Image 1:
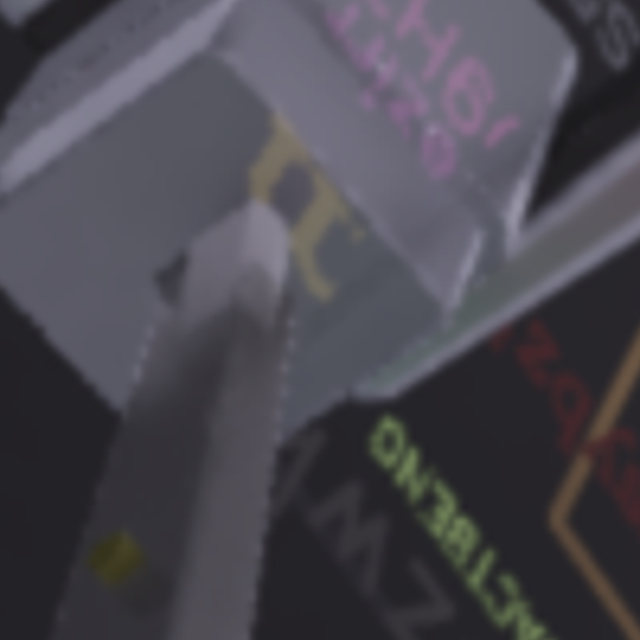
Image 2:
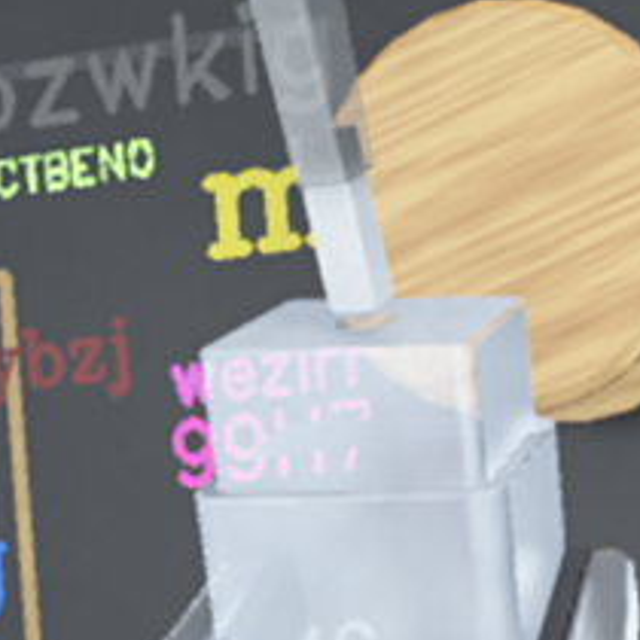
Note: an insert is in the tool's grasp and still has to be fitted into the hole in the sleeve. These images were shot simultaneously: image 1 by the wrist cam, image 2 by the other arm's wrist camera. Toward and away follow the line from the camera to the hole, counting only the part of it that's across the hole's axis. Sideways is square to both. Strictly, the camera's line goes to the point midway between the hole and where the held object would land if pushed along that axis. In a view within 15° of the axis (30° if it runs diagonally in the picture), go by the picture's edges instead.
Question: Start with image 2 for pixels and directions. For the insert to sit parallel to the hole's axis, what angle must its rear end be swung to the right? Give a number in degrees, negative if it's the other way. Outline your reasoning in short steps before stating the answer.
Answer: Leading end at [366, 303]
10 mm back along its center line: [334, 163]
If it were straight, that would be at [350, 161]
The difference has a component of 16.1 px to the left
At about 15.24 px/mm, that's 16.1 / 15.24 = 1.1 mm
Its rear end leans asin(1.1 / 10) = 6° that way, so its leading end points to the right
Final answer: 6
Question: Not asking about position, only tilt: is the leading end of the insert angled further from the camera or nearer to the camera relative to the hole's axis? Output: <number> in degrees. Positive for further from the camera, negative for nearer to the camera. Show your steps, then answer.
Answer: Leading end at [366, 303]
10 mm back along its center line: [334, 163]
If it were straight, that would be at [350, 161]
The difference has a component of 0.6 px nearer to the camera
At about 1.51 px/mm, that's 0.6 / 1.51 = 0.4 mm
Its rear end leans asin(0.4 / 10) = 2° that way, so its leading end points further from the camera
Final answer: 2
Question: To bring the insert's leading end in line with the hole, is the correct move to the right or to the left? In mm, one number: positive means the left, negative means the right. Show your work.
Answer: Leading end at [366, 303], hole at [372, 321]
Gap along the axis ≈ 2.1 mm
Pushed straight in, it lands at [369, 332]
Its miss has a component of 3.7 px to the left
Scale that way ≈ 14.51 px/mm
Offset = 3.7 / 14.51 = 0.3 mm
Final answer: -0.3
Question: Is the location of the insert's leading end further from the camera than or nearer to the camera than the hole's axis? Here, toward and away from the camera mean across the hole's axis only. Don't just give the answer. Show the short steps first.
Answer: Image 2: leading end at [366, 303], hole at [372, 321]
Image 1: leading end at [242, 238], hole at [205, 277]
Let g be the gap along the axis, d the offset away from image 2's camera, and s the offset to the right in image 2
s ≈ -0.3 mm
In image 2 it looks 1.3 mm out along the axis: 0.98 g + 0.19 d = 1.3
In image 1 it looks -2.6 mm out along the axis: 0.47 g + 0.88 d - 0.08 s = -2.6
Solving: g = 2.1 mm, d = -4.1 mm
Final answer: Nearer
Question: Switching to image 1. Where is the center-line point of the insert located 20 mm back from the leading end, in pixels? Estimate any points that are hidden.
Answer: [198, 423]
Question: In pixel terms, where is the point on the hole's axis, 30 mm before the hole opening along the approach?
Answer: [57, 553]
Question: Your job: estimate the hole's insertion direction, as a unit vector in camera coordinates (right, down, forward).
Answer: [0.00, -0.50, 0.87]
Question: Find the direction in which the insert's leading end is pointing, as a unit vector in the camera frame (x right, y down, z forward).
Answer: [-0.11, -0.52, 0.85]
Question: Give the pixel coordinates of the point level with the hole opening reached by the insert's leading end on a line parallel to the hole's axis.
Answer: [250, 221]
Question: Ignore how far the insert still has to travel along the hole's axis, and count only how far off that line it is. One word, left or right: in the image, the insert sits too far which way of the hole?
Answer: right
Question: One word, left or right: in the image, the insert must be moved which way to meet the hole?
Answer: left
